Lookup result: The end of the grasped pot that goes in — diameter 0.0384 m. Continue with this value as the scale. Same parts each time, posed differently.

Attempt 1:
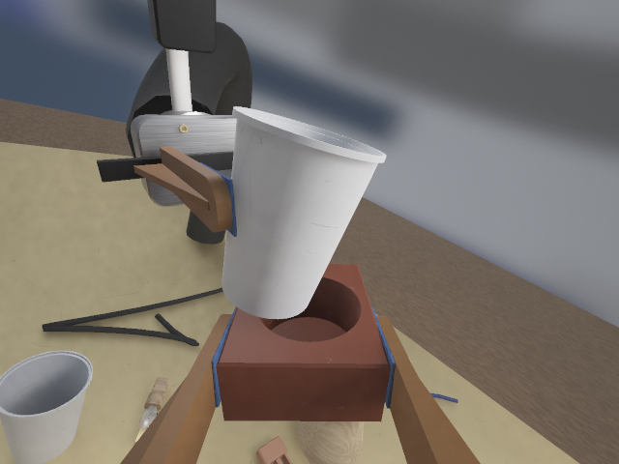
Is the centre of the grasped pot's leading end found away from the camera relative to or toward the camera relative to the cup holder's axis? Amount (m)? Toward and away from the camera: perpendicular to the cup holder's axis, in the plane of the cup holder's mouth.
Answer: Away, 0.0014 m
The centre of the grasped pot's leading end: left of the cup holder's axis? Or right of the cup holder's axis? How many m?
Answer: Left, 0.0183 m
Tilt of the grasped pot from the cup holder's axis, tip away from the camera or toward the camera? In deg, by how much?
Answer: Away, 2°

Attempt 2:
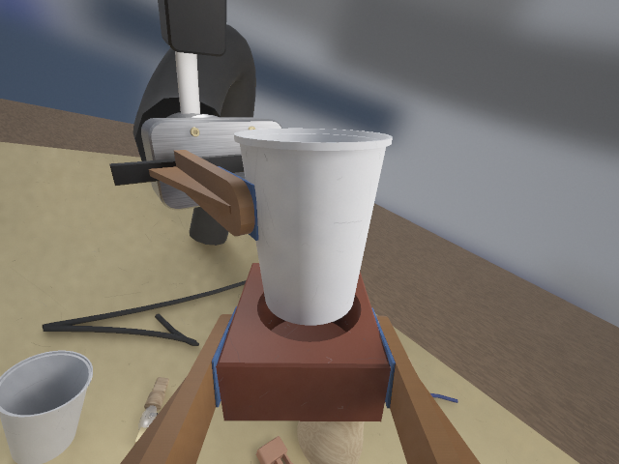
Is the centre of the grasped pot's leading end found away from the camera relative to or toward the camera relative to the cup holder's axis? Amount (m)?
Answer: 0.0000 m
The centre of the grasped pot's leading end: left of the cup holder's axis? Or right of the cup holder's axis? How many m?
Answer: 0.0000 m
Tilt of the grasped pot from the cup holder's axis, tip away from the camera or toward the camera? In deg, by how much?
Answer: 0°

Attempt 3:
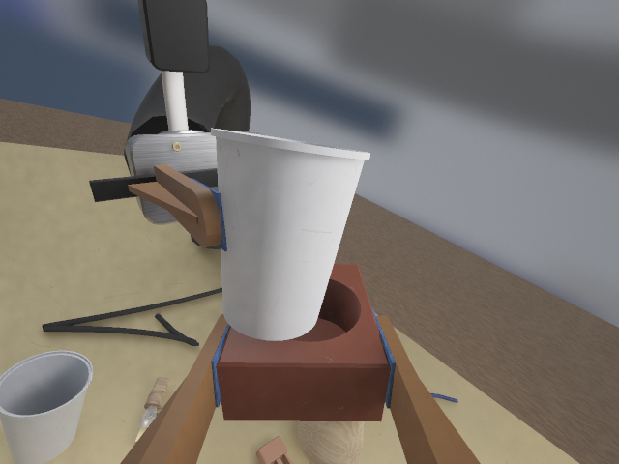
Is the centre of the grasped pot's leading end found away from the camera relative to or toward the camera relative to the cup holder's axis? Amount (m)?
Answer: Toward, 0.0076 m
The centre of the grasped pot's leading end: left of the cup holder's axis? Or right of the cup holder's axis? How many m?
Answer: Left, 0.0161 m
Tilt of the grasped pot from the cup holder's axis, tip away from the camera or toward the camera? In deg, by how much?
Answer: Toward, 5°

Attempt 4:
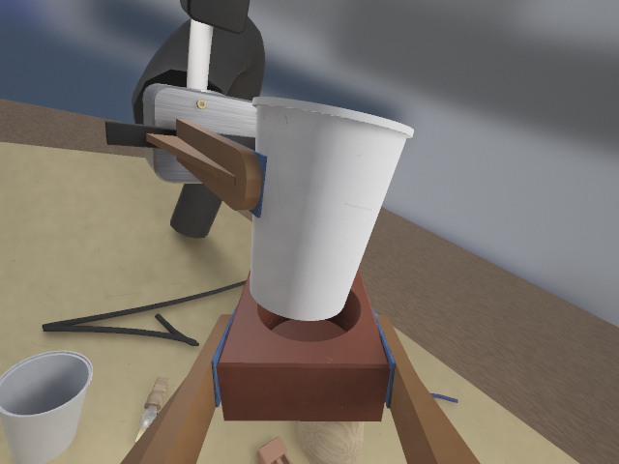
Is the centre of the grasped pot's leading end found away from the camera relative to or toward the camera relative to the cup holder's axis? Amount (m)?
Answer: Toward, 0.0076 m
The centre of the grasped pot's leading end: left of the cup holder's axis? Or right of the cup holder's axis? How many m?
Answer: Left, 0.0049 m
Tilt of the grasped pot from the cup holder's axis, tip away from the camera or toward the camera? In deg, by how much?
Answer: Toward, 6°

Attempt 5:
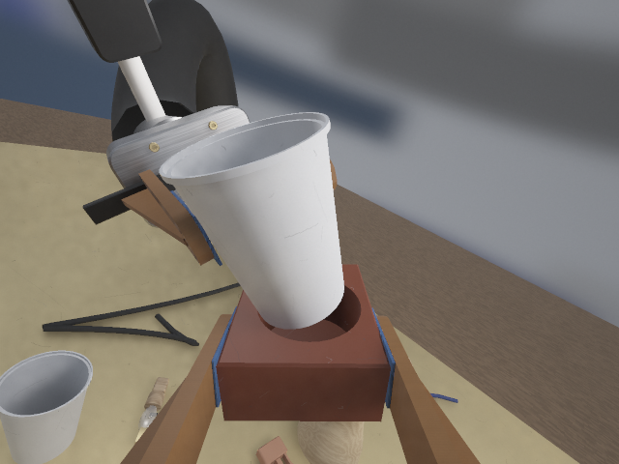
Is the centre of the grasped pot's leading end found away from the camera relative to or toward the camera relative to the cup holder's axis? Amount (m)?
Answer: Toward, 0.0007 m
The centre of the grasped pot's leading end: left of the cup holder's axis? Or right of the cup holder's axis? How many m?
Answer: Left, 0.0040 m
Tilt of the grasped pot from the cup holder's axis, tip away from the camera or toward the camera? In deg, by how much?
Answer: Away, 10°

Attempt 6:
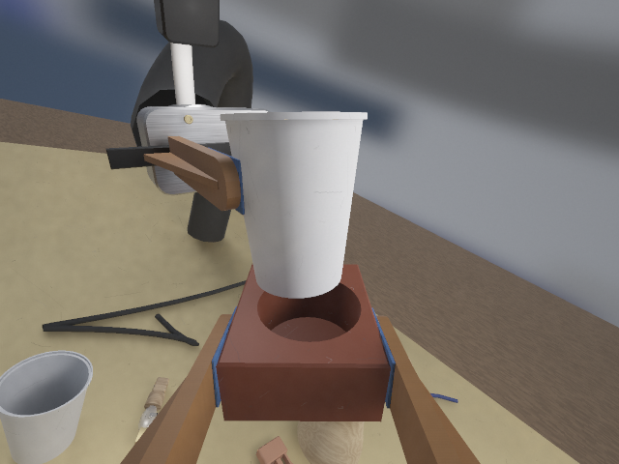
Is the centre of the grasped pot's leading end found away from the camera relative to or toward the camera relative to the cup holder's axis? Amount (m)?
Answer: Away, 0.0073 m
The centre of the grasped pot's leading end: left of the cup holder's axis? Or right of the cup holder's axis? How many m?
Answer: Left, 0.0049 m
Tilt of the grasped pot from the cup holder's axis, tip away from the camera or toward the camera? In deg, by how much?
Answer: Toward, 3°

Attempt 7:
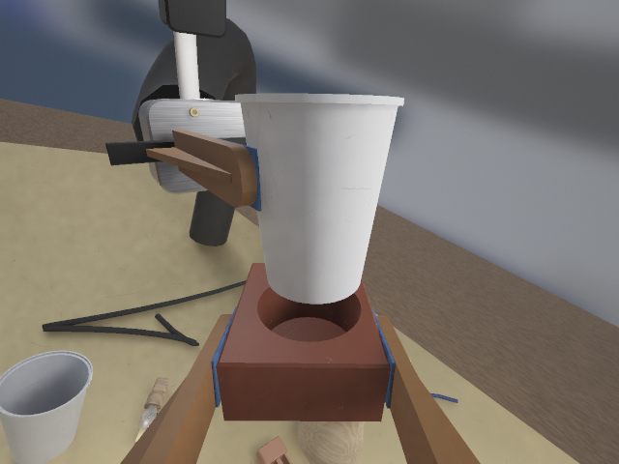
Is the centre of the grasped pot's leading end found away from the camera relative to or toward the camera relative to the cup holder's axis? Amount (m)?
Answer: Toward, 0.0020 m
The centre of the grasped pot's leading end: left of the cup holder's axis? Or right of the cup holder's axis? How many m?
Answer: Right, 0.0017 m
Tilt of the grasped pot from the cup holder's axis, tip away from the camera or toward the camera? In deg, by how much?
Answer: 0°

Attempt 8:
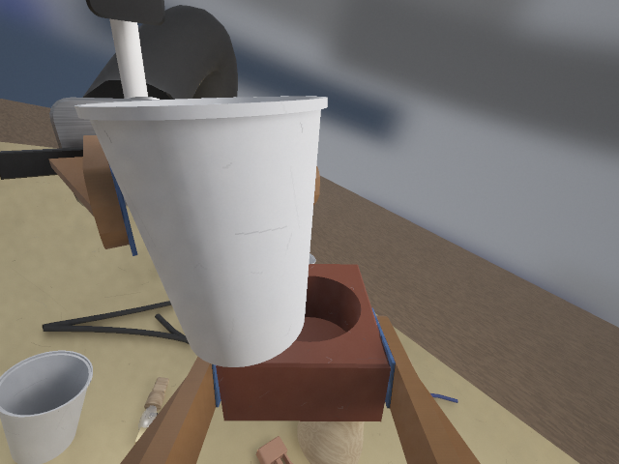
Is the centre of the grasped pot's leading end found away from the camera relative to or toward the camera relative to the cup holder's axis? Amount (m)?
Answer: Toward, 0.0250 m
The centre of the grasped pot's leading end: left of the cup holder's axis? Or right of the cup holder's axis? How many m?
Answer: Left, 0.0236 m
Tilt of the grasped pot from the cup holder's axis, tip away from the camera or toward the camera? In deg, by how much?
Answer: Away, 3°
